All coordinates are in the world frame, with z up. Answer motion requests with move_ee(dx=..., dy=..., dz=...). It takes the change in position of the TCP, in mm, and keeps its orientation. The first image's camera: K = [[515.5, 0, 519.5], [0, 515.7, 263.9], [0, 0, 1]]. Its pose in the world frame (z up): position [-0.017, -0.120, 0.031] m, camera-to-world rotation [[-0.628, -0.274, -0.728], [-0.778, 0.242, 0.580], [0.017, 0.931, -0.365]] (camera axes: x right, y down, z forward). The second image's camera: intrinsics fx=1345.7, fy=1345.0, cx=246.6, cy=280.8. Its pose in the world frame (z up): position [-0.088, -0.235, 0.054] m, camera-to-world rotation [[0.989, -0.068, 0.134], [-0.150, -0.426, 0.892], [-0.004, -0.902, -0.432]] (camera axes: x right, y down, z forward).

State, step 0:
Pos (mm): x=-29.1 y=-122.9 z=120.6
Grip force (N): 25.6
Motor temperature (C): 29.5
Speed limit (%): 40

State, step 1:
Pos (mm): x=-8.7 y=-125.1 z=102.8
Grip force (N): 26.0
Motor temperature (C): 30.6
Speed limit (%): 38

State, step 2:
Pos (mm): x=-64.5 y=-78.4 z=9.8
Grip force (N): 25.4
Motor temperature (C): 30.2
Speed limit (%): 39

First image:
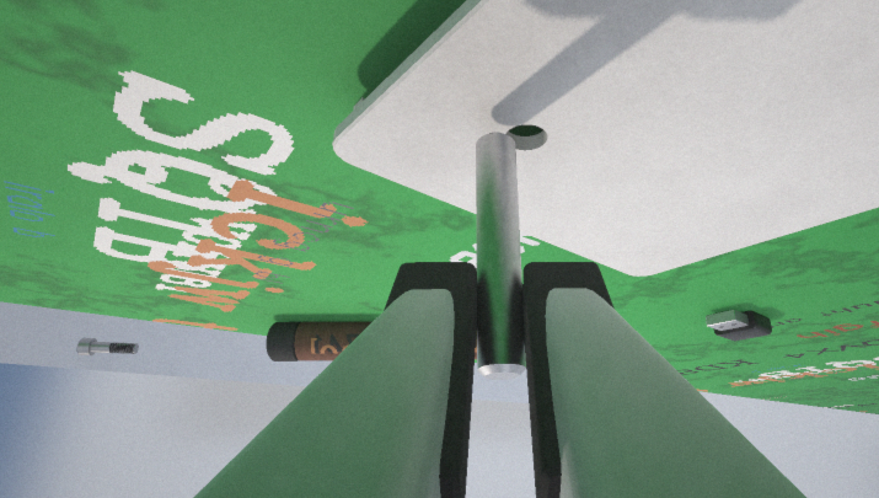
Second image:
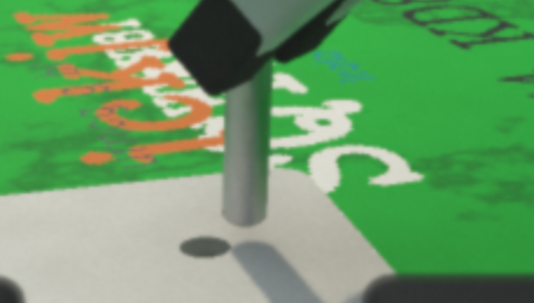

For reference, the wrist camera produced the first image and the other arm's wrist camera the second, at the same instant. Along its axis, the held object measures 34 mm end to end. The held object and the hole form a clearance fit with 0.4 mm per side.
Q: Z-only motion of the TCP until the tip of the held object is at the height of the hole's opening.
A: move_ee(dx=0.0, dy=0.0, dz=-2.8)
